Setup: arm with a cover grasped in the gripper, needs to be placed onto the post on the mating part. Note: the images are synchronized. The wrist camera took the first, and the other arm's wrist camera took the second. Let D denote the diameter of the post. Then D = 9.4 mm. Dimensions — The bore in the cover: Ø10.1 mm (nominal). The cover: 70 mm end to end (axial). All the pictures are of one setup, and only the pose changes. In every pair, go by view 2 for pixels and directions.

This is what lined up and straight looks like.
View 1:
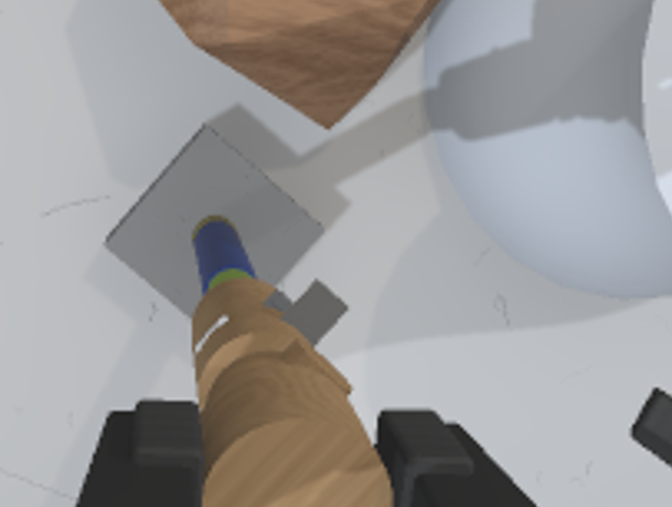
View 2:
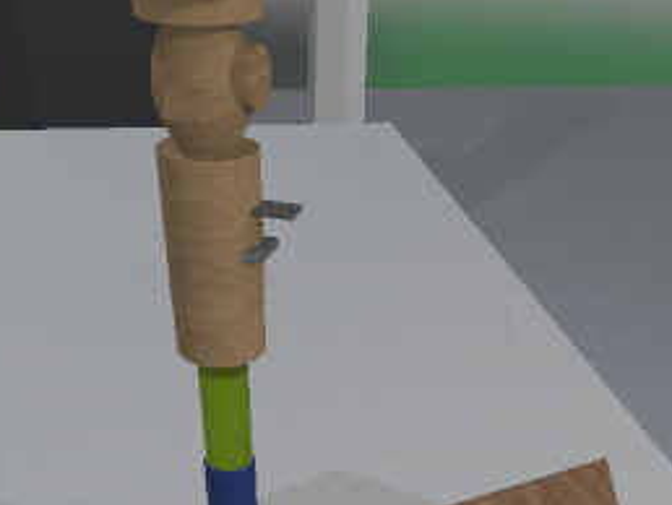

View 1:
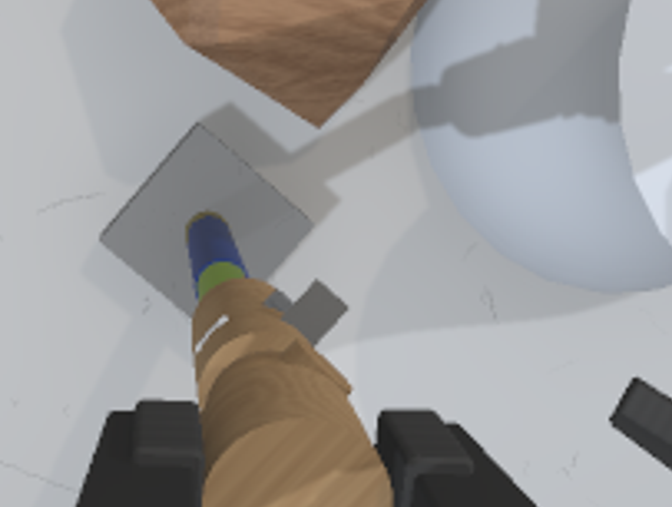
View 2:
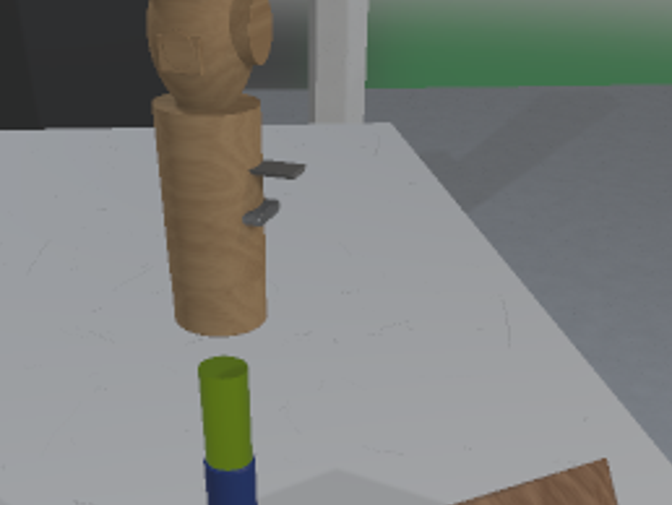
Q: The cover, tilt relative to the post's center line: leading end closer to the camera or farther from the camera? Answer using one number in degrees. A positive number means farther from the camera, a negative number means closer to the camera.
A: 0
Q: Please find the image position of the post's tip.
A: (223, 367)

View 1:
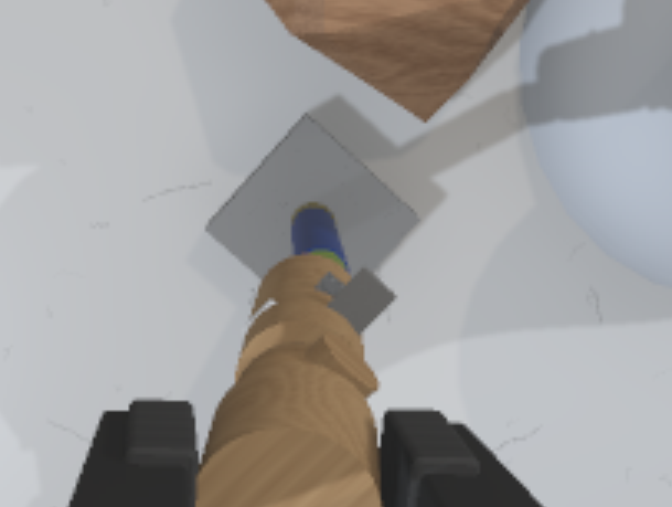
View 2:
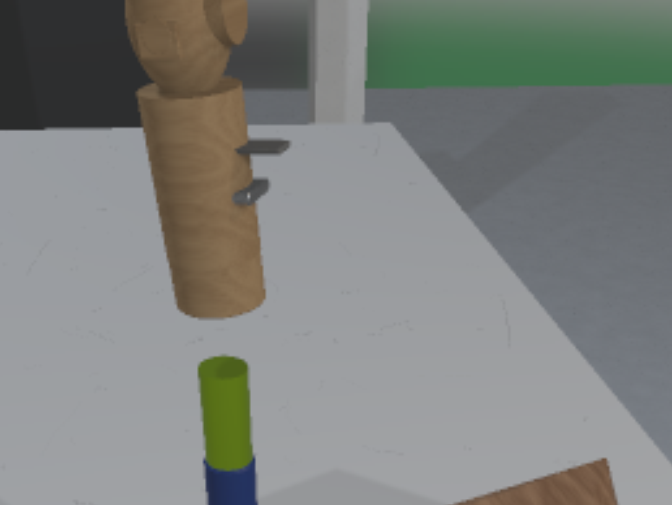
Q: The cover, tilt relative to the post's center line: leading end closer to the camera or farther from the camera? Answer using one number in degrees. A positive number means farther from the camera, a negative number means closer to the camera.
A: -1
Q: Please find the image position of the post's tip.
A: (223, 367)

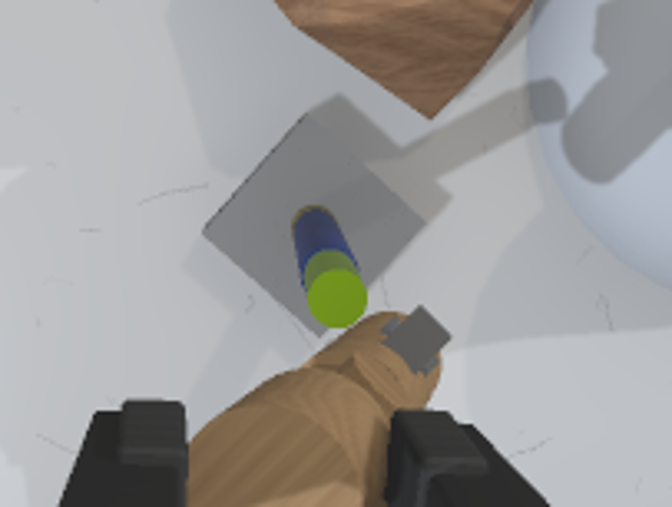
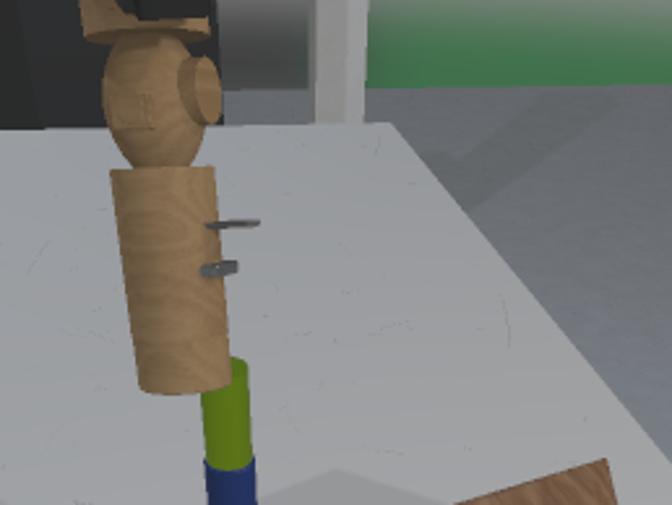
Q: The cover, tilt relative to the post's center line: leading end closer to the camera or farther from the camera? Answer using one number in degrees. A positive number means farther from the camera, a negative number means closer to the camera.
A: -16
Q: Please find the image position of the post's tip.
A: (223, 367)

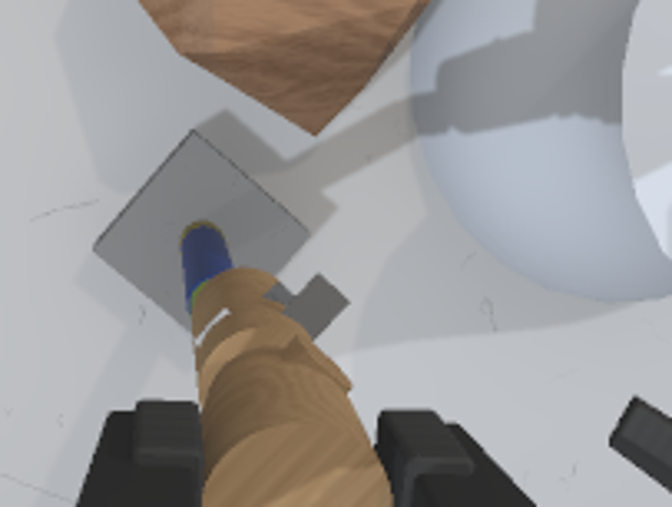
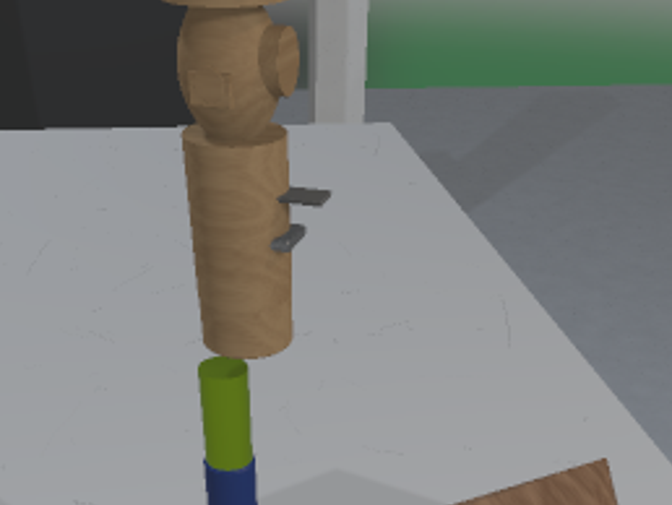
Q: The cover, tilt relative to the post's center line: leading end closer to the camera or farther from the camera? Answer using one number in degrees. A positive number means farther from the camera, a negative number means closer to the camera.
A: 0
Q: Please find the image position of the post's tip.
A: (223, 367)
